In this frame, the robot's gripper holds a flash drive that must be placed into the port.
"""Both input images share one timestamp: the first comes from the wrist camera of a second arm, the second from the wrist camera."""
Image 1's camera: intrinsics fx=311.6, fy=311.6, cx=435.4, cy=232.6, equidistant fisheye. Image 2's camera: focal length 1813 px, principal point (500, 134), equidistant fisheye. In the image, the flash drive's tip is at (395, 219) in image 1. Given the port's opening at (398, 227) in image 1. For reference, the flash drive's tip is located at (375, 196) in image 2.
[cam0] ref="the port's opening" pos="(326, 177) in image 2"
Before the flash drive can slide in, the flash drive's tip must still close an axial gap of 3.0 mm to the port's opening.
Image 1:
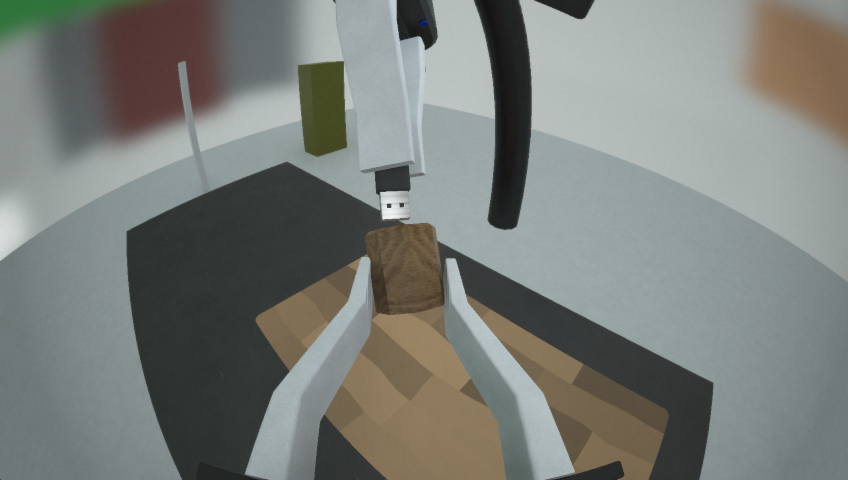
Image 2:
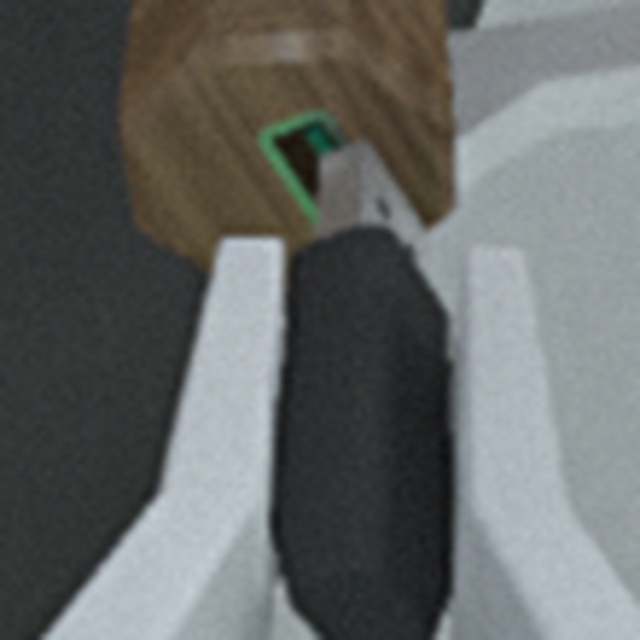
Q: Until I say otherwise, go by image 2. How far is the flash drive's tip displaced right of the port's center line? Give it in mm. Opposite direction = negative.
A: +4.1

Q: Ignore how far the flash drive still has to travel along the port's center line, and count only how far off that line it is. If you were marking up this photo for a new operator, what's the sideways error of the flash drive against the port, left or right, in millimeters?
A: Right, 4.1 mm
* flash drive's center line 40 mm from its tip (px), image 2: (363, 557)
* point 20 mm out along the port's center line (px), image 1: (392, 182)
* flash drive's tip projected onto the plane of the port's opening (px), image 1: (396, 227)
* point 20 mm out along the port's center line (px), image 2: (330, 340)
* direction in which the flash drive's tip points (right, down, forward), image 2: [-0.03, -0.61, 0.79]

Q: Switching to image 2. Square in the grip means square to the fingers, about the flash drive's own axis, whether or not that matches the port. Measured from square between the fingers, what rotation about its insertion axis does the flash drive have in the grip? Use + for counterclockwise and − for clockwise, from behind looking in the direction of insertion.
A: 28.4°

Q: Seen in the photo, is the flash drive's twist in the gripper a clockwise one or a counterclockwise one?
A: It's a counterclockwise twist.

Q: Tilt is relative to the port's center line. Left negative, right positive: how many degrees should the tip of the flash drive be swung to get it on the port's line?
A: -3.2°

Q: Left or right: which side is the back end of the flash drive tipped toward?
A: Left

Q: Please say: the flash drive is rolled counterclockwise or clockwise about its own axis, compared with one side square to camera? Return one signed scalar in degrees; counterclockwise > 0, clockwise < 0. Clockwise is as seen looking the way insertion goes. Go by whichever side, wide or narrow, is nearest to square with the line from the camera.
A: +28.4

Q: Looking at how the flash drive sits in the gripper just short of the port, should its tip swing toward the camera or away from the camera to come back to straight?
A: Its tip should swing 1.7° toward the camera.

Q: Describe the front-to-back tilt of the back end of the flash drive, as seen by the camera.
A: Leaning toward the camera
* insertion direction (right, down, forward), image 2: [-0.09, -0.63, 0.77]
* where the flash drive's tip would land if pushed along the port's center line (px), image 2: (373, 173)

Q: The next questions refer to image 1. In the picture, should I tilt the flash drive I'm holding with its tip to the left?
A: No

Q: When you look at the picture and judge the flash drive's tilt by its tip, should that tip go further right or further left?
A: The tip should go further right.
